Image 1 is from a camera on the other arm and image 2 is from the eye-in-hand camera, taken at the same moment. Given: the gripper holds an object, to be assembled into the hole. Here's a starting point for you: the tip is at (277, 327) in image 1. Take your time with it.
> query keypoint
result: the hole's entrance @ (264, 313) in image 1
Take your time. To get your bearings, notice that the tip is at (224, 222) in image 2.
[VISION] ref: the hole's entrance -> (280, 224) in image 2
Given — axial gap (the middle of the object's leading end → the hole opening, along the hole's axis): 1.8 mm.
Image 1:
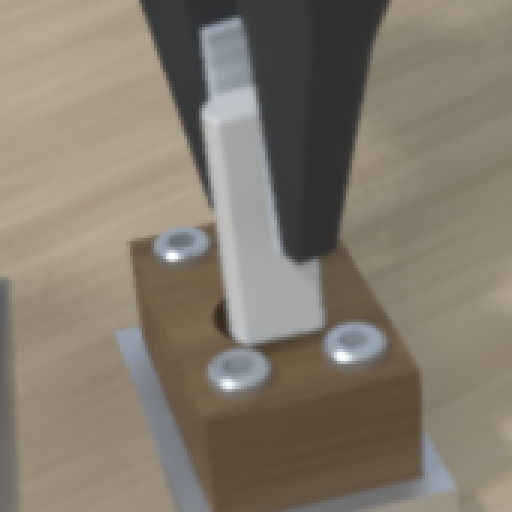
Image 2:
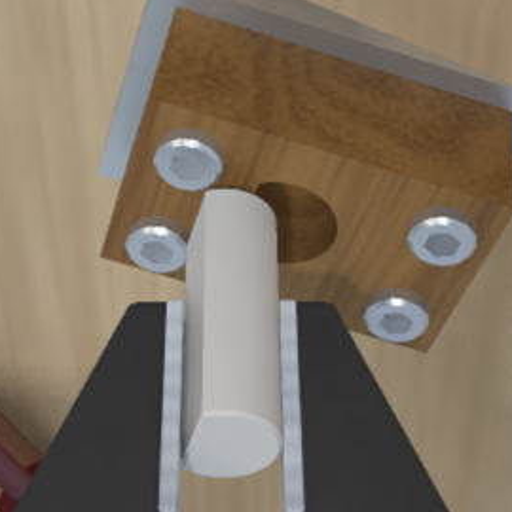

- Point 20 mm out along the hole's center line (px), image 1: (250, 161)
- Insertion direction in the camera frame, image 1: [0.11, 0.81, 0.58]
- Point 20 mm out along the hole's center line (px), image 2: (255, 379)
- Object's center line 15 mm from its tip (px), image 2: (224, 341)
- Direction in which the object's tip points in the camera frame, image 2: [0.00, -0.71, 0.70]
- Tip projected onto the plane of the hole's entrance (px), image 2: (227, 209)
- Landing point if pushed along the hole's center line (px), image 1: (279, 341)
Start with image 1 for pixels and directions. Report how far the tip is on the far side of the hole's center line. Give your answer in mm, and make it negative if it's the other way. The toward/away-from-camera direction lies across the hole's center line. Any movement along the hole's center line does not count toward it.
-5
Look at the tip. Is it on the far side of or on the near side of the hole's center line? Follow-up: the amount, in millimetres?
Near side, 5 mm
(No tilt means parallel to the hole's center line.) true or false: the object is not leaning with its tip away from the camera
true
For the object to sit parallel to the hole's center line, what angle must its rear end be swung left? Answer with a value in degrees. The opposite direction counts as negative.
-2
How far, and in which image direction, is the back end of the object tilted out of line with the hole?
2° to the left
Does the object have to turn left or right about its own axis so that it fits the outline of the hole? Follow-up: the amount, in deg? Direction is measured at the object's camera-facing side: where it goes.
Left, 1°
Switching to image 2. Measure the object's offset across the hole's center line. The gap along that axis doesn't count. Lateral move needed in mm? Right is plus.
6 mm
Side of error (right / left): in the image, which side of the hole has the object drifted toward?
Left
